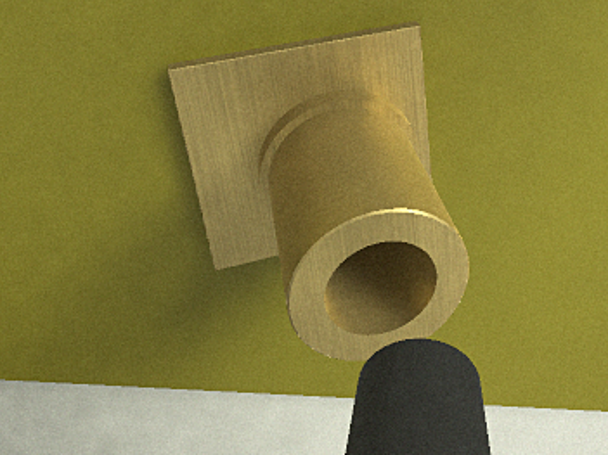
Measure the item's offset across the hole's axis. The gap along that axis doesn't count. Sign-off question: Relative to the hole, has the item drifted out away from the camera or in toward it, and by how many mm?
In toward the camera, 1.7 mm
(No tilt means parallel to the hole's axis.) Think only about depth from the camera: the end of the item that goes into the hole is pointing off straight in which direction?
Away from the camera
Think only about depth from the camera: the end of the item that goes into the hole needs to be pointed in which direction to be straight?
Toward the camera
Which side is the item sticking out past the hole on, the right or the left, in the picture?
right
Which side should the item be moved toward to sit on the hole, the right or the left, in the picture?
left
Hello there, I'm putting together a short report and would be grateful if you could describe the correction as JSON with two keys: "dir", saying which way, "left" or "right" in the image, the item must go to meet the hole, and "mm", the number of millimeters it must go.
{"dir": "left", "mm": 0.7}
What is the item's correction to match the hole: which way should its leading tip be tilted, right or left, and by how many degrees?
Left, 16 degrees
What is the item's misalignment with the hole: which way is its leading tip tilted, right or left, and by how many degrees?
Right, 16 degrees
